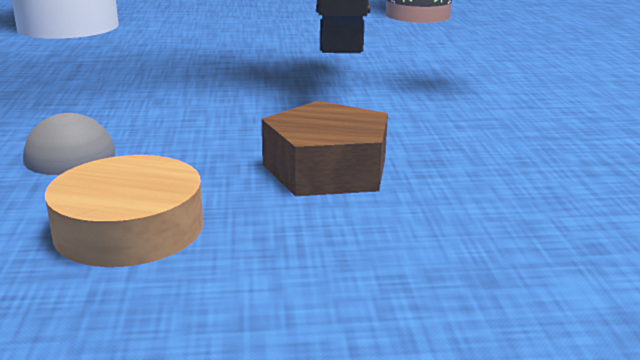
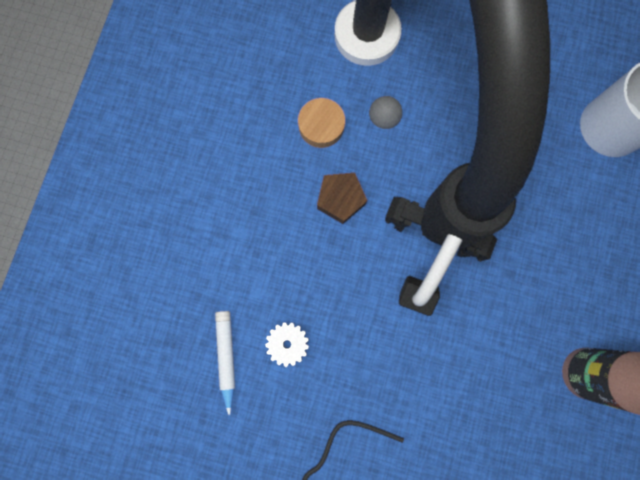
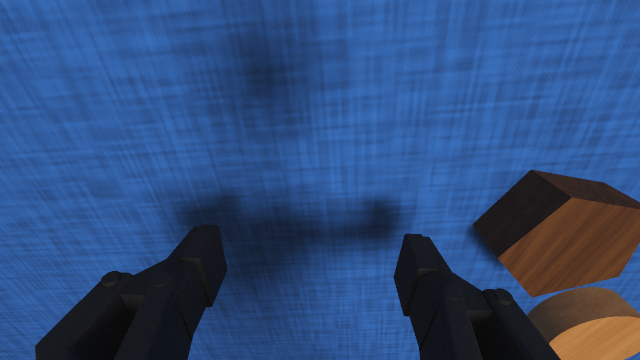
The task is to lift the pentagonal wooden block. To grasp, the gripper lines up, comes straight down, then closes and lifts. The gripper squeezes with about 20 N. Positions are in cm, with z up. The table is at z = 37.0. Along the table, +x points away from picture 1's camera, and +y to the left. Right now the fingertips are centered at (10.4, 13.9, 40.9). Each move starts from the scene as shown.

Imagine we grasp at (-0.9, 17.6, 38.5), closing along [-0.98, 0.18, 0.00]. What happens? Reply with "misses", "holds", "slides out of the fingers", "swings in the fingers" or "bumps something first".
slides out of the fingers

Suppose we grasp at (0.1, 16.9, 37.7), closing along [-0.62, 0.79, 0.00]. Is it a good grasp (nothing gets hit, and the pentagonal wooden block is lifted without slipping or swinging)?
Yes.

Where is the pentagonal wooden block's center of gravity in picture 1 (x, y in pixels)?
(328, 146)

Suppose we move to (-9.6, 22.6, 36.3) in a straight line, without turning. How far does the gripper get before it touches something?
About 6.9 cm

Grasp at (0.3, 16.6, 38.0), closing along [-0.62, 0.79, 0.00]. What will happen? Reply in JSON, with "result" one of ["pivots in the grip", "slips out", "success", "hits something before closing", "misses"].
{"result": "success"}

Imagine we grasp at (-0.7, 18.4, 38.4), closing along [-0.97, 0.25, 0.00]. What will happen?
It slips out as the fingers close.

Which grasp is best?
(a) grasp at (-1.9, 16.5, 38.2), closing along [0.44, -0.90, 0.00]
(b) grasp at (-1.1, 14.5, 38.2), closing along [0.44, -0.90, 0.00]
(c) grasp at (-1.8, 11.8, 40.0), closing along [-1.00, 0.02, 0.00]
(b)

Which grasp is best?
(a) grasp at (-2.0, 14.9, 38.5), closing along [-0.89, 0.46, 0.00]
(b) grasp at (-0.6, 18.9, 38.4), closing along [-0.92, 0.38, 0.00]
(a)

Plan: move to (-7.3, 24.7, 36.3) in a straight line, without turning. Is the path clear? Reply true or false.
false

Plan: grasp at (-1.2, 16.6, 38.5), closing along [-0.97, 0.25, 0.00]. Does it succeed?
Yes

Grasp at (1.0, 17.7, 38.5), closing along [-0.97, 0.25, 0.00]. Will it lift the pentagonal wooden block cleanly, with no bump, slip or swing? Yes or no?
No

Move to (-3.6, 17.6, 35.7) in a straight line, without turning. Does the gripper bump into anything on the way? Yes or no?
Yes

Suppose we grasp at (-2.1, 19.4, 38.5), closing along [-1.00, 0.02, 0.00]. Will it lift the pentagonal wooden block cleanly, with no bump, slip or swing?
No
